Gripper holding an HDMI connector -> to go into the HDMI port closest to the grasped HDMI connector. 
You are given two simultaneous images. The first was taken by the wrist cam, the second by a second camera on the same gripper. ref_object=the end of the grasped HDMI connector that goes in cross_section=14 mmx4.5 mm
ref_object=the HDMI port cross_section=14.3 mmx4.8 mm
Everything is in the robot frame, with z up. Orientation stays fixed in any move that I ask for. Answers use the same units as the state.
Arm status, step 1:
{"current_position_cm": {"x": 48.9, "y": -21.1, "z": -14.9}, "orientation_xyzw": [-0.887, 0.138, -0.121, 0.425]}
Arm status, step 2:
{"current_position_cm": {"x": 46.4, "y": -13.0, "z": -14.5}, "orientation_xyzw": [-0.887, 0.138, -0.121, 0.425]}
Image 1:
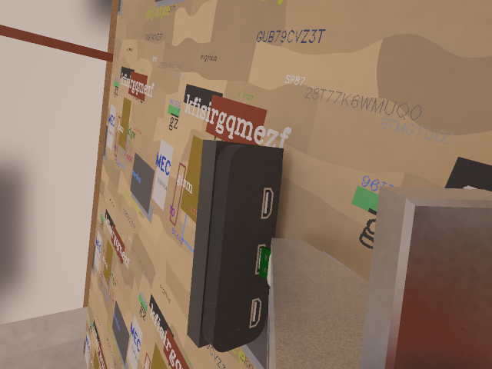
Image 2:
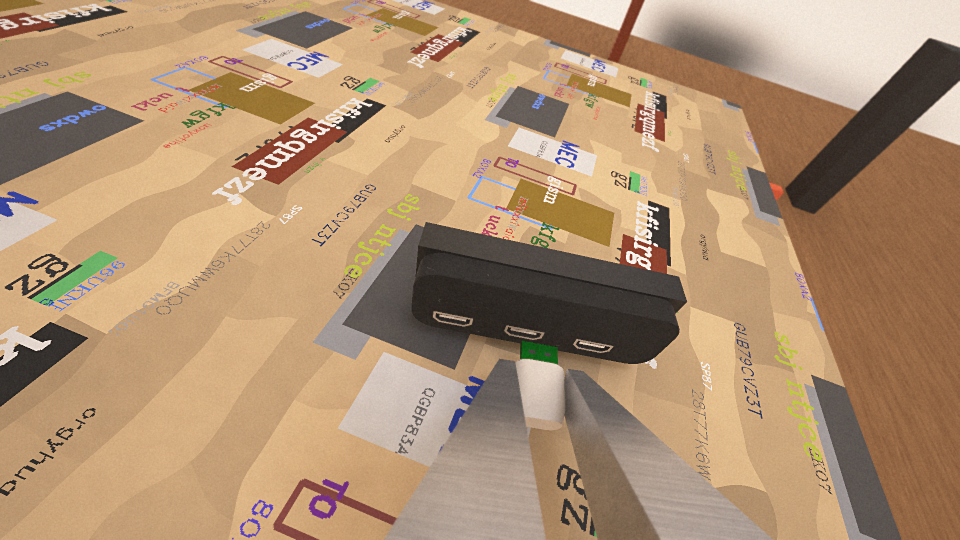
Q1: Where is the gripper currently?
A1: {"x": 46.4, "y": -13.0, "z": -14.5}

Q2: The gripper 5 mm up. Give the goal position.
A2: {"x": 46.4, "y": -13.0, "z": -14.0}
